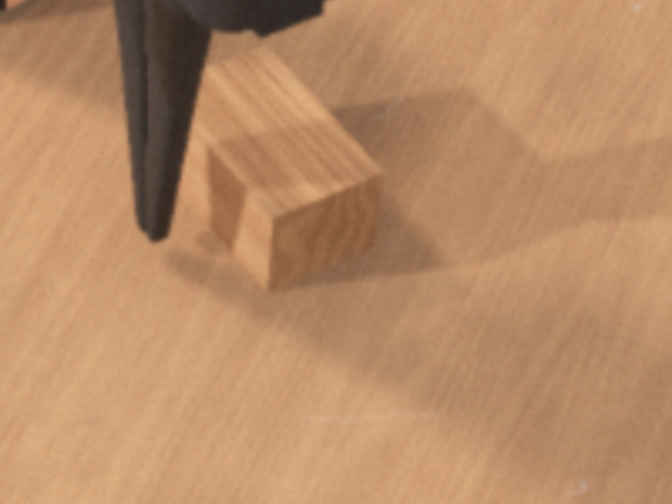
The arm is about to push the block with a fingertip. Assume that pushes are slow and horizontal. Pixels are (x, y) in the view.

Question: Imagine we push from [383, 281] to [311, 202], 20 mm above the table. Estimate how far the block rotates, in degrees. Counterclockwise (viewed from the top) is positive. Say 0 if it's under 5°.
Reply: 0
